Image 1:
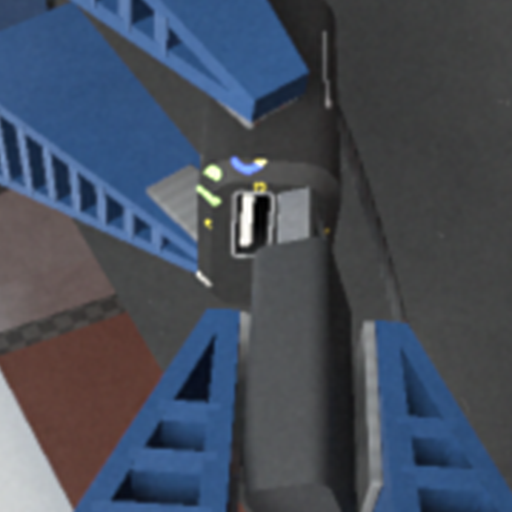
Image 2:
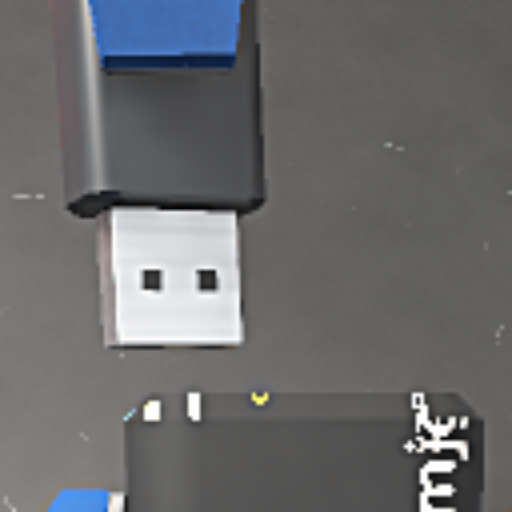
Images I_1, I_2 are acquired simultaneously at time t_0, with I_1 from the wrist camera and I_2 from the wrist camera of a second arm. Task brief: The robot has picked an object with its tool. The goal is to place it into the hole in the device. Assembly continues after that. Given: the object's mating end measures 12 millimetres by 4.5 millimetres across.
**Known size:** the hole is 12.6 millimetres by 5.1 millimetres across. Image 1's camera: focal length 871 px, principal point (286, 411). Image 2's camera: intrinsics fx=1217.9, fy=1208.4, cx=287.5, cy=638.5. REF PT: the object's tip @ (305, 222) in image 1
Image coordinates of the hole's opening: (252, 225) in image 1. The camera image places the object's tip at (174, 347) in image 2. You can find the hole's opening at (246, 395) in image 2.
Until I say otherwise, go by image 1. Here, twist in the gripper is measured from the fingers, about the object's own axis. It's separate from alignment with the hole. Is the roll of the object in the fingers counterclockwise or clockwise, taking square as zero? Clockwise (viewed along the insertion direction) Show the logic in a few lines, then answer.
Across its tip, its midline runs from (289, 225) to (321, 219)
Square in the fingers, that would run from (289, 220) to (321, 223)
So it's rolled about 20° counterclockwise
So: Counterclockwise
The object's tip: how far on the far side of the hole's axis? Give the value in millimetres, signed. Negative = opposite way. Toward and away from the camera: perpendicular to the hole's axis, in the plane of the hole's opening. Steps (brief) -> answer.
Image 1: tip at (305, 222), hole at (252, 225)
Image 2: tip at (174, 347), hole at (246, 395)
Let g be the gap along the axis, d the offset away from image 1's camera, and s the offset to the right in image 1
s ≈ 7.6 mm
In image 1 it looks -0.9 mm out along the axis: 0.7 g + 0.71 d - 0.03 s = -0.9
In image 2 it looks 4.3 mm out along the axis: 1.0 g - 0.01 d - 0.04 s = 4.3
Solving: g = 4.5 mm, d = -5.4 mm
So: -5.4
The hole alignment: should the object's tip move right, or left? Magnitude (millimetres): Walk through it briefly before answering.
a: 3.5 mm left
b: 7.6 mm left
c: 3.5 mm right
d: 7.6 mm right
Tip at (305, 222), hole at (252, 225)
Gap along the axis ≈ 4.6 mm
Pushed straight in, it lands at (305, 199)
Its miss has a component of 52.4 px right
Scale that way ≈ 6.86 px/mm
Offset = 52.4 / 6.86 = 7.6 mm
So: b
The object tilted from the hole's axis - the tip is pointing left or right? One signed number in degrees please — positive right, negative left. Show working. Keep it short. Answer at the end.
Tip at (305, 222)
30 mm back along its center line: (303, 392)
If it were straight, that would be at (305, 399)
The difference has a component of 2.9 px left
At about 8.28 px/mm, that's 2.9 / 8.28 = 0.4 mm
Its tail end leans asin(0.4 / 30) = 1° that way, so its tip points right
So: 1
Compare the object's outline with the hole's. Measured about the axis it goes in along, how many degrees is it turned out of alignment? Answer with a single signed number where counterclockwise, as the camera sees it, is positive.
+20 degrees
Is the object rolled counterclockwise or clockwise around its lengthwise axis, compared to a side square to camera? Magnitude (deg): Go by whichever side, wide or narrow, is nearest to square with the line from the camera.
Counterclockwise, 15°
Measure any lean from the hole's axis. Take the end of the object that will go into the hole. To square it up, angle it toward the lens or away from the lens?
Toward the lens
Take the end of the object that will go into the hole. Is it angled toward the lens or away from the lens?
Away from the lens
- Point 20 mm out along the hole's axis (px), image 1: (247, 331)
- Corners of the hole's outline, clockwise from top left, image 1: (236, 192), (272, 195), (266, 256), (233, 254)
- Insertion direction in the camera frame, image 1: [0.01, -0.84, 0.55]
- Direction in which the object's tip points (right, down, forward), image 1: [0.02, -0.81, 0.58]
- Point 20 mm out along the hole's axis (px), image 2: (245, 155)
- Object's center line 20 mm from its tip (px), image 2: (161, 117)
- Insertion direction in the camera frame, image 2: [0.00, 0.99, 0.15]
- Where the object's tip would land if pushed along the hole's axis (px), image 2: (175, 398)
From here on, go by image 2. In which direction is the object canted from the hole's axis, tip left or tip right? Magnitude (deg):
Right, 2°
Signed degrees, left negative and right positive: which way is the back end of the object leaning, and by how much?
-2°
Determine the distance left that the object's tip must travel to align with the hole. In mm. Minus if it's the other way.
-6.4
